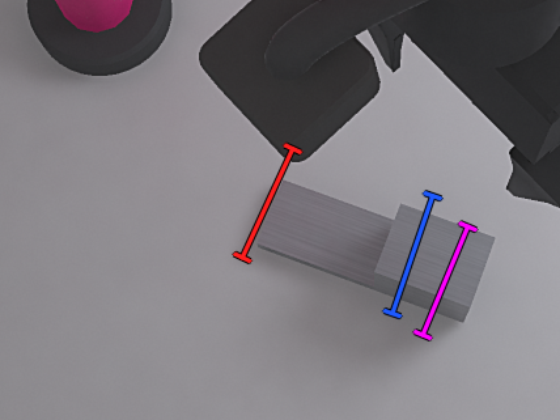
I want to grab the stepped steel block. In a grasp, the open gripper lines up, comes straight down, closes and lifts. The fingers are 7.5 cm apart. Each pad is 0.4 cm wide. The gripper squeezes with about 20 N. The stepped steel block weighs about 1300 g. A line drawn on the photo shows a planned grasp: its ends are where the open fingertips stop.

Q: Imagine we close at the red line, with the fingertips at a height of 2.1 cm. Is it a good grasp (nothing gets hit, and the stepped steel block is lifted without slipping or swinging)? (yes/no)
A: no
